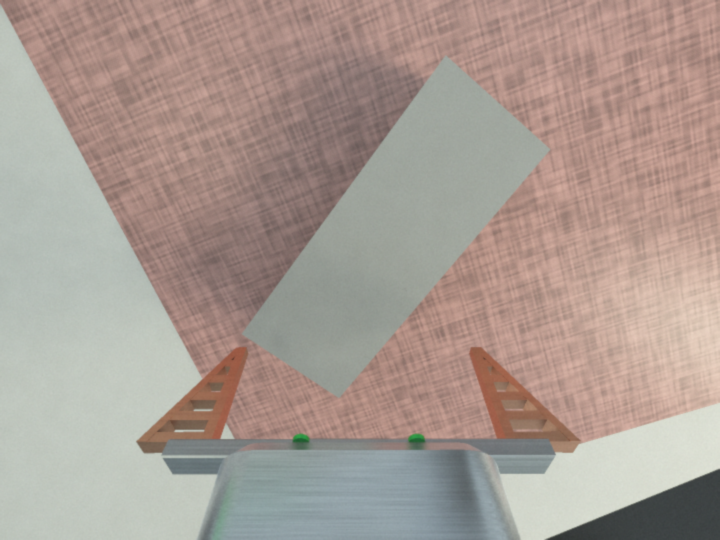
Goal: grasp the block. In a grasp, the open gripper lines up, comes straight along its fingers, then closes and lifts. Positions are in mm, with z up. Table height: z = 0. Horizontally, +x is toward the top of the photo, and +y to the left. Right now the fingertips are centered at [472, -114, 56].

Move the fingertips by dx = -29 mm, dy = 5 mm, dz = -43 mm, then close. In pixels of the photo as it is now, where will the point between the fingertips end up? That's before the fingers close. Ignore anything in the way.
[350, 360]

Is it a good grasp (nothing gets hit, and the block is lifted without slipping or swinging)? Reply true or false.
false
